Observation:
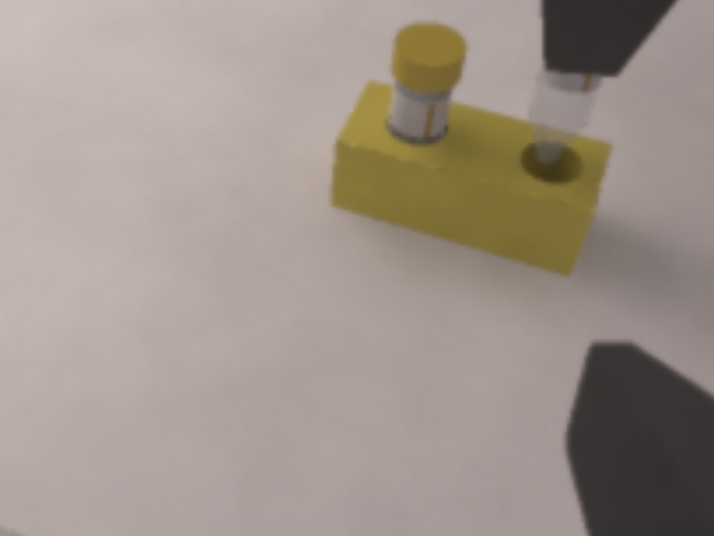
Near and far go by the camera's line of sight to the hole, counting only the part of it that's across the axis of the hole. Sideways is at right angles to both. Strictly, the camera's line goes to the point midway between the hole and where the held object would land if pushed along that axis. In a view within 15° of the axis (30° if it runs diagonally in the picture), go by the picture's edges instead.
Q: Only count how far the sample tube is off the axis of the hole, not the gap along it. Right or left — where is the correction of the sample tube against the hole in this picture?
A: Right

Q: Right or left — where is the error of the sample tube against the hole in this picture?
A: Left

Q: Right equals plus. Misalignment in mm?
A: -1.7 mm

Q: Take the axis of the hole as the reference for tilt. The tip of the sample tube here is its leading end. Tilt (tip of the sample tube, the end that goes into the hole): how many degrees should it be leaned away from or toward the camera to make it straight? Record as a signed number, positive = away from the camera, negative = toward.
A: 11°
